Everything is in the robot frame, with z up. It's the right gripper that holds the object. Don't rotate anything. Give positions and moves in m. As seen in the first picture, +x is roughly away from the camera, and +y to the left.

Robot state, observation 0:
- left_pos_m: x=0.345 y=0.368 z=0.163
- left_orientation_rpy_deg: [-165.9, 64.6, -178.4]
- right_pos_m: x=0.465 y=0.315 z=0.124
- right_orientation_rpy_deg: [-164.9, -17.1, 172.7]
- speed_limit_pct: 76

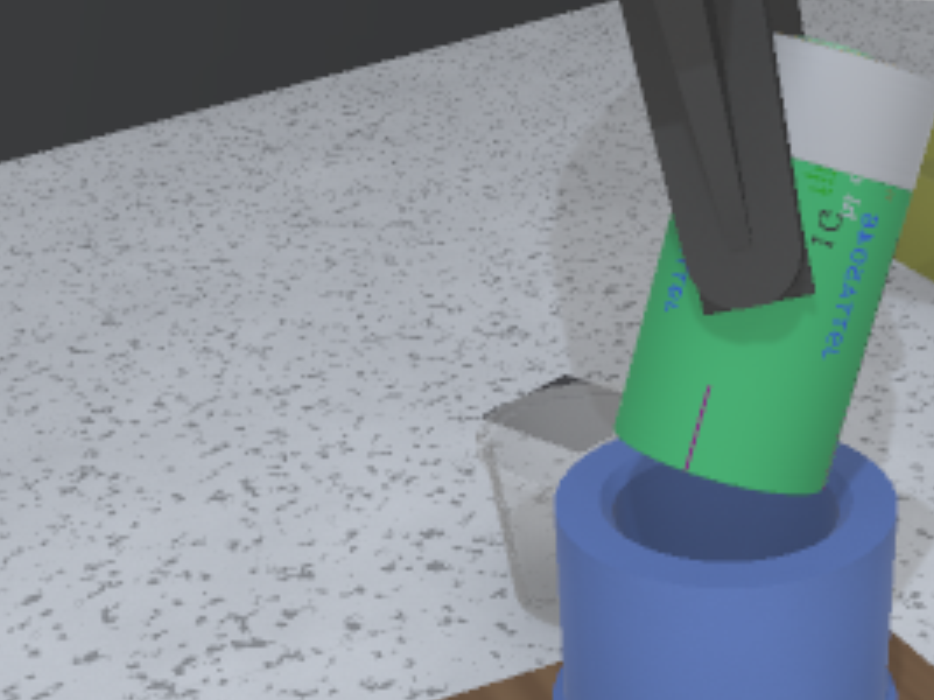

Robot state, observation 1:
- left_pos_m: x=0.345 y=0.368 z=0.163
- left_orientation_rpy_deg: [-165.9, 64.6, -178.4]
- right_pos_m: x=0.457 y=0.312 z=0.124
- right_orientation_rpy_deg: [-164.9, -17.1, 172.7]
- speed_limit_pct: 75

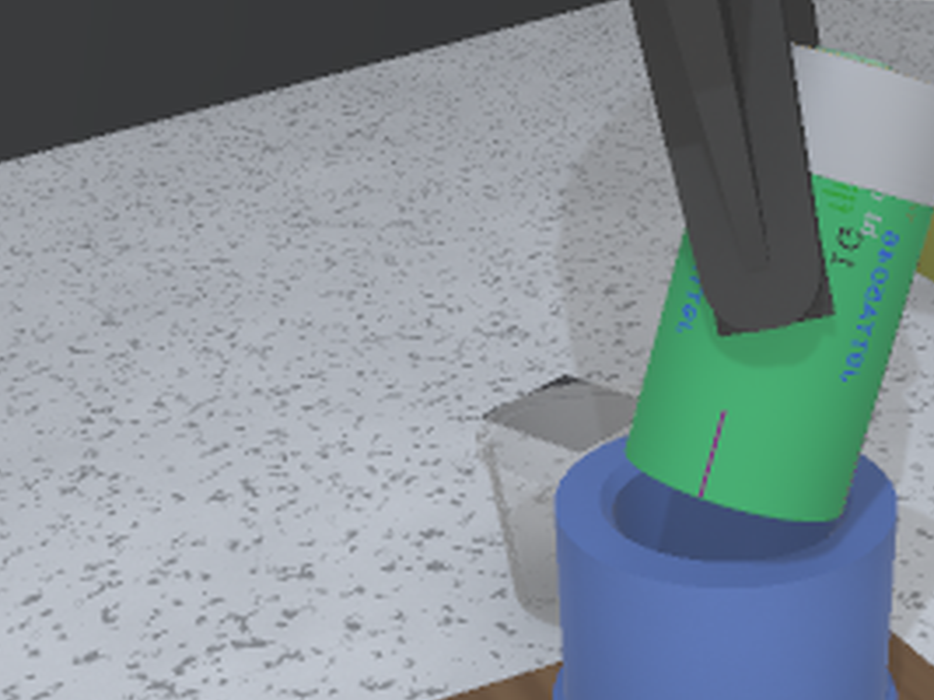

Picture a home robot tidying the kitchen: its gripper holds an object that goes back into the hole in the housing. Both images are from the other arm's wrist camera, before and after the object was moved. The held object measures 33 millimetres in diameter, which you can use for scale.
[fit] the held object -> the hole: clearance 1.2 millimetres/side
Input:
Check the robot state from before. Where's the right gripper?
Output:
x=0.457 y=0.312 z=0.124
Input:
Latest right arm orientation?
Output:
[-164.9, -17.1, 172.7]
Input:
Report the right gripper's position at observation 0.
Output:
x=0.465 y=0.315 z=0.124
